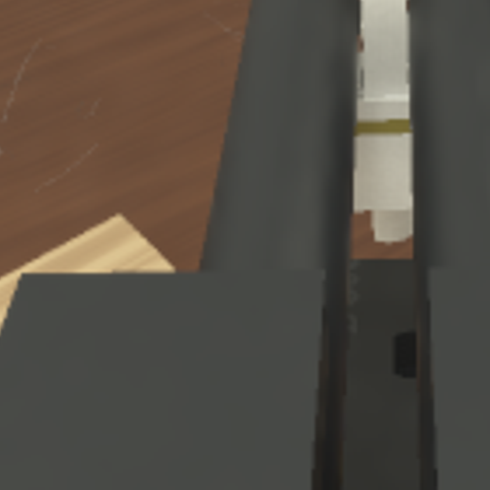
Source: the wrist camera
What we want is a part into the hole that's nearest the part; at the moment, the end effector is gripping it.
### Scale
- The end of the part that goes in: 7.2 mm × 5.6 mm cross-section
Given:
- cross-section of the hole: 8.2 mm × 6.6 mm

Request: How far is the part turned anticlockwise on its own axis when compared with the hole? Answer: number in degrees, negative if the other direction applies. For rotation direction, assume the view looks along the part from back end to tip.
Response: 2

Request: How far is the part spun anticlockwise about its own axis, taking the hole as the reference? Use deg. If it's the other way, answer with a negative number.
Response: 2

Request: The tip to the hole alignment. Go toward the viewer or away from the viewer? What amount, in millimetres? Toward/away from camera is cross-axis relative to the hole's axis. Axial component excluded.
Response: Away, 5 mm

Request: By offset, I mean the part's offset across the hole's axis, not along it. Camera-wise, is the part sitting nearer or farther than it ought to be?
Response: nearer

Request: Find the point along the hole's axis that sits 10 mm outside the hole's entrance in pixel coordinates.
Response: (410, 298)

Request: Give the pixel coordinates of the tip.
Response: (389, 225)

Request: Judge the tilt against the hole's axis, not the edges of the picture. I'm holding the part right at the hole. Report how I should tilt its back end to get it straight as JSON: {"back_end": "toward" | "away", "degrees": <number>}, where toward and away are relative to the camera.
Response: {"back_end": "toward", "degrees": 6}

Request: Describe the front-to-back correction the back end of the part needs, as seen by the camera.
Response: Leaning toward the camera

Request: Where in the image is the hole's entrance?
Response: (411, 354)

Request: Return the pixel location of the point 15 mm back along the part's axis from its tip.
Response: (386, 120)

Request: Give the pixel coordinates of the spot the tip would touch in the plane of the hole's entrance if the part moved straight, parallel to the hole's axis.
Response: (393, 383)
